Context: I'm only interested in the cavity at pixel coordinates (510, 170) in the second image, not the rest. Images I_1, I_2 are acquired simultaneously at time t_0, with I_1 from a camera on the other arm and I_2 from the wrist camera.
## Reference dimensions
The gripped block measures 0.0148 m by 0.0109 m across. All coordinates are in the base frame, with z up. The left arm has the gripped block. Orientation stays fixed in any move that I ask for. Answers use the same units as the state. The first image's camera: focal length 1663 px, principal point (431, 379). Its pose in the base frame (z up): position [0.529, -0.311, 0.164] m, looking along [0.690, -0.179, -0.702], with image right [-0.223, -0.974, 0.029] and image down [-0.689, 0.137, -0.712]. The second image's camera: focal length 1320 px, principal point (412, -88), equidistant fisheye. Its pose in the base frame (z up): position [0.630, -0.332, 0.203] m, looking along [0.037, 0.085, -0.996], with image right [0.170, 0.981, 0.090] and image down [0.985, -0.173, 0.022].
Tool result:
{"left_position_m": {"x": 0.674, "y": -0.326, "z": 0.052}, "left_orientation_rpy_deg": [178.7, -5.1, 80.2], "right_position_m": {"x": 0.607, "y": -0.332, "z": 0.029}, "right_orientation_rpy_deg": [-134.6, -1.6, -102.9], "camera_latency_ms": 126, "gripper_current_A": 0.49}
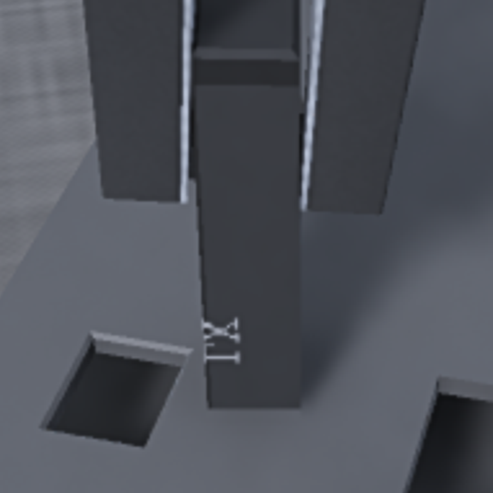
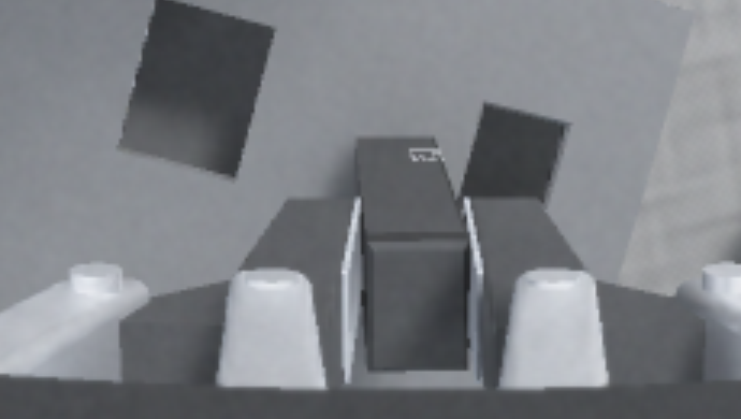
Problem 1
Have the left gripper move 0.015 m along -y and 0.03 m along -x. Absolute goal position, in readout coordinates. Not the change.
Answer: {"x": 0.644, "y": -0.341, "z": 0.052}
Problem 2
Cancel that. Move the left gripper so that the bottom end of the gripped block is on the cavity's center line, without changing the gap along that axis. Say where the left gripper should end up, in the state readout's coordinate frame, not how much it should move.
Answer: {"x": 0.675, "y": -0.309, "z": 0.052}
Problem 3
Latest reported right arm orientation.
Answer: [-134.6, -1.6, -102.9]
